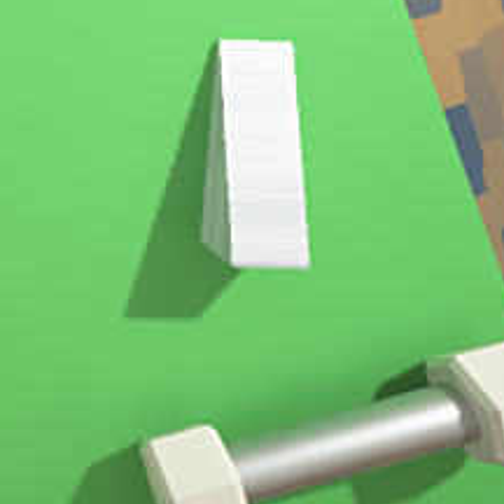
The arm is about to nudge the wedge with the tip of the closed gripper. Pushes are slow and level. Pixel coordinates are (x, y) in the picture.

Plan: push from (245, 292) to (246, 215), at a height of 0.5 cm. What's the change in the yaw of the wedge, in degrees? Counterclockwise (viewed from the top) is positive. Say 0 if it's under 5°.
0
